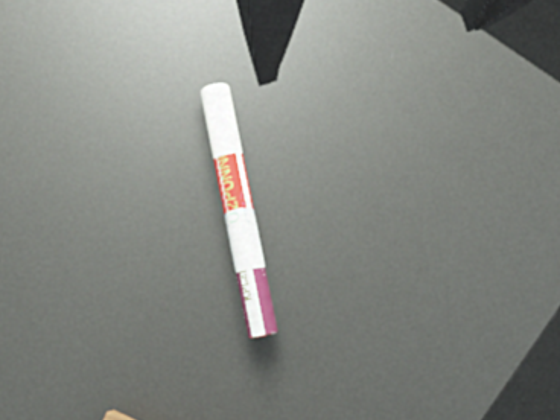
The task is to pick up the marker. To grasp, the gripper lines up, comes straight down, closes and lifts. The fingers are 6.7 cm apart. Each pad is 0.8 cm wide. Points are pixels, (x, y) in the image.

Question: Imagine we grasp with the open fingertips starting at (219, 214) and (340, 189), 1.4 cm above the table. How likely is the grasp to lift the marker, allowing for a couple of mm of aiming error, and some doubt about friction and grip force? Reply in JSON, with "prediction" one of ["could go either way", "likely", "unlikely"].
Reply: {"prediction": "unlikely"}
